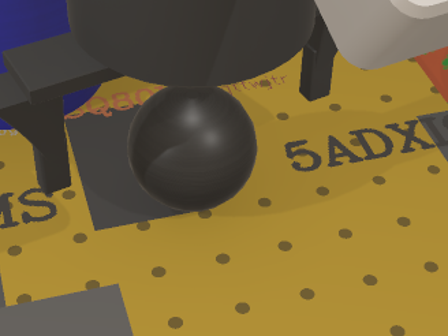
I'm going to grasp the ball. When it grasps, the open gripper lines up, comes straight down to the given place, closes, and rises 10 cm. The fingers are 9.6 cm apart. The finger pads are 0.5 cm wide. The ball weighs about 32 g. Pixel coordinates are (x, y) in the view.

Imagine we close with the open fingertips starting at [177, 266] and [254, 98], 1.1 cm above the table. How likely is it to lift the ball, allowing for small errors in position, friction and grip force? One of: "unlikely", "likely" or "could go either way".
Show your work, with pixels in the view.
Way in: clear.
The fingers overlap it by 3.4 cm from their tips.
Width at the pads: 4.3 cm
Once gripped, the pads press on it about 20° from head-on.
Weight: about 32 g
Center of mass: [192, 146], 1.0 cm horizontally from the middle of where it's gripped
The pads can hold that.
Answer: likely
